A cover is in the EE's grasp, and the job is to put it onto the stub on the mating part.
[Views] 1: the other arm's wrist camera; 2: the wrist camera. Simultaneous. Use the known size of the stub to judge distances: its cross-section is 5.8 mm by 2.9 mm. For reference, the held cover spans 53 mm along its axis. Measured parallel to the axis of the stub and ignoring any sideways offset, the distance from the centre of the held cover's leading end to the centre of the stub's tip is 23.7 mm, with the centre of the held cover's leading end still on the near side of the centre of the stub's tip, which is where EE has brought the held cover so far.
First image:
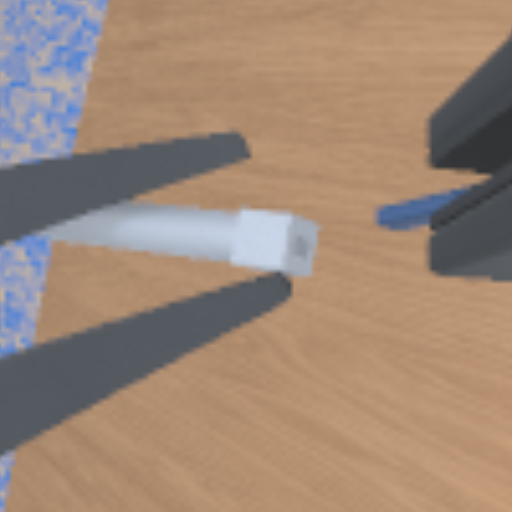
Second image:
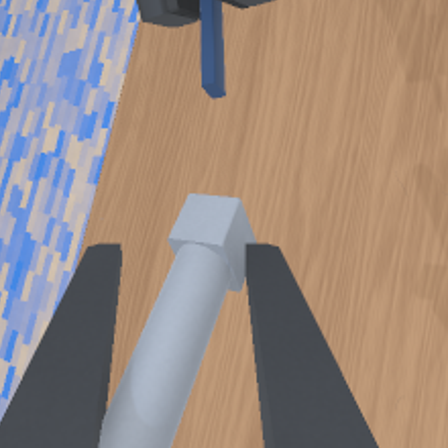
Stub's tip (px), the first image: (389, 219)
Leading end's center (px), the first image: (301, 246)
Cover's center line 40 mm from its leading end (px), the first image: (110, 223)
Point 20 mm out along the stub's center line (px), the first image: (301, 240)
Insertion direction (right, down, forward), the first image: [0.74, 0.00, -0.68]
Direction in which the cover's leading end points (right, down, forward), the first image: [0.93, 0.21, -0.31]
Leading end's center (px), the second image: (223, 218)
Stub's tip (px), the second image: (213, 91)
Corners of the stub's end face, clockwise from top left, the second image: (200, 85), (214, 82), (226, 96), (212, 99)
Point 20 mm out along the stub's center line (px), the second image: (216, 191)
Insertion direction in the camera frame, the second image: [0.00, -0.88, 0.47]
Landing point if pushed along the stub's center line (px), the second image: (219, 99)
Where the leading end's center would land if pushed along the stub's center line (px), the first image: (404, 222)
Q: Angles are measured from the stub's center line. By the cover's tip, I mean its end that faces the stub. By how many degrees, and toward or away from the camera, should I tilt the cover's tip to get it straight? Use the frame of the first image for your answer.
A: 19 degrees, toward the camera.
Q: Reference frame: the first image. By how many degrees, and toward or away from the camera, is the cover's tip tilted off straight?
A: 19 degrees, away from the camera.
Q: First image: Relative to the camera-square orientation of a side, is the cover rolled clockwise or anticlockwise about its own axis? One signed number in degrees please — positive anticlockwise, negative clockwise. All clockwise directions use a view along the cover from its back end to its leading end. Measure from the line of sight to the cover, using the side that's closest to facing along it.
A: 4
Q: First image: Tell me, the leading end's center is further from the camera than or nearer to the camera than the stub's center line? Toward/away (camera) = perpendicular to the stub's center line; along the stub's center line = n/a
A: Further
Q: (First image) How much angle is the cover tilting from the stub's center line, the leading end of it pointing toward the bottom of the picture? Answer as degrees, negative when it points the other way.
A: 20
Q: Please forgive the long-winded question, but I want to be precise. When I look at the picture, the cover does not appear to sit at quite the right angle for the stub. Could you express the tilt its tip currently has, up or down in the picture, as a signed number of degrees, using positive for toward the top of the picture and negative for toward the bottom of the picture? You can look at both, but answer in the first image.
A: -20°
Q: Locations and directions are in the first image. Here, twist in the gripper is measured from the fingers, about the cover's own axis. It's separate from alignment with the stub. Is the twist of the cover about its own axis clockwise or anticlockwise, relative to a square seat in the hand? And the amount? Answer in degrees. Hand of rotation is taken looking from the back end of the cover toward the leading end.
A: Anticlockwise, 19°
